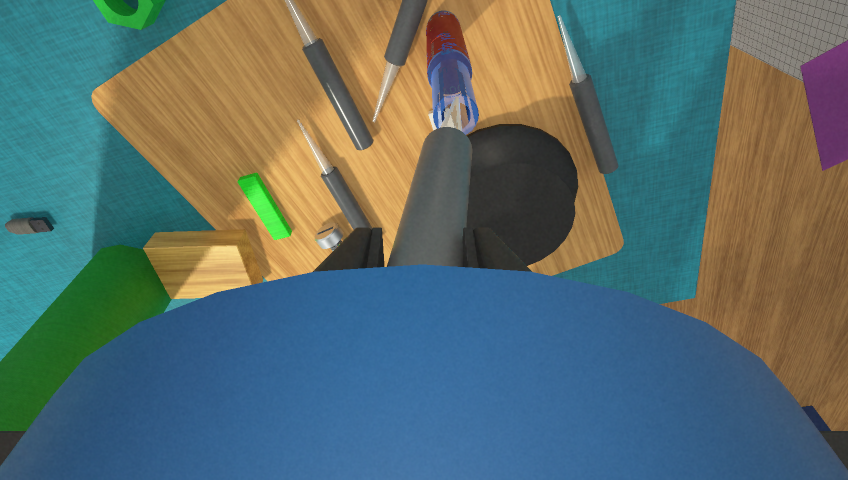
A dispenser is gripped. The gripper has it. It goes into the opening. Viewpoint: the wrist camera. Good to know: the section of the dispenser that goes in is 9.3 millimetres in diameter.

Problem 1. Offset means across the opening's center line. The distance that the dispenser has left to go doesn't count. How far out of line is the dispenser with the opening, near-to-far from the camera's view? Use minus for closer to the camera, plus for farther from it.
-9.9 mm

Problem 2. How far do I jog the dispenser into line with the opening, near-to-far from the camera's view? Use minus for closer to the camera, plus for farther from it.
+9.9 mm

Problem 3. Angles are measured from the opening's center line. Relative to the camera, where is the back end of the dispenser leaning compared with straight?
Toward the camera

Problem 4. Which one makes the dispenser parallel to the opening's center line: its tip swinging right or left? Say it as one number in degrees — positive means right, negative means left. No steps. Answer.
-7

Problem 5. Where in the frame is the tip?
[456, 99]

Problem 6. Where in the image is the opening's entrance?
[456, 116]

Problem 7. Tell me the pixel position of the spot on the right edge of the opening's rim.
[470, 114]

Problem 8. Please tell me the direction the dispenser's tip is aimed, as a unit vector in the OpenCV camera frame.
[0.12, -0.59, 0.80]

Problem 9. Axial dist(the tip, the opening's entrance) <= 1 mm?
No

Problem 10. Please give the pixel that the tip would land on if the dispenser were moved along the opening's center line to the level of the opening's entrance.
[455, 91]

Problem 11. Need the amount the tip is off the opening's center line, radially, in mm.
9.9

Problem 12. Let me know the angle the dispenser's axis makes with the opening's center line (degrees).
7
